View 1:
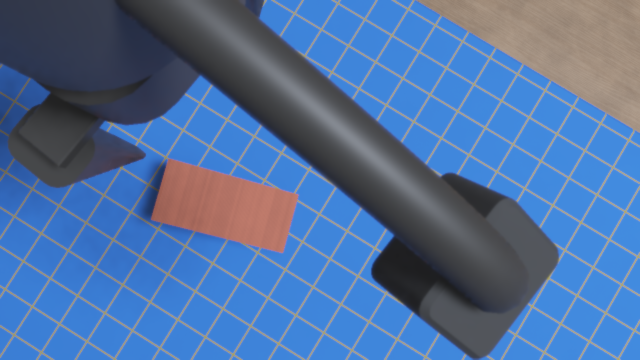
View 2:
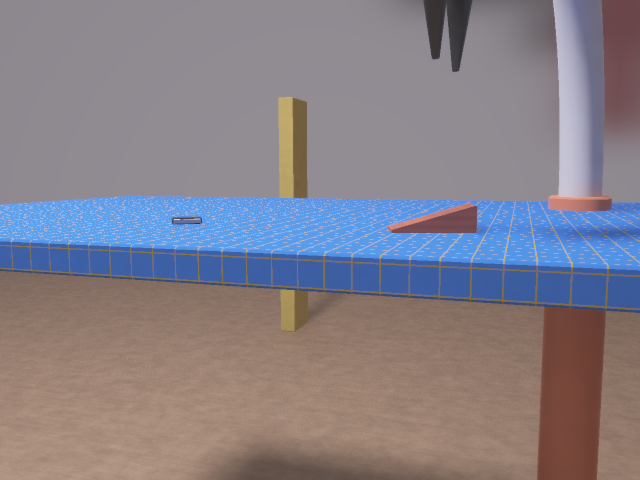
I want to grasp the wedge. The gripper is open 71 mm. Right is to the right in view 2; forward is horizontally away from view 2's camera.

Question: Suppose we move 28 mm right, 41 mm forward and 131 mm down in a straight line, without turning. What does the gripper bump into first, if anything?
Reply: Nothing
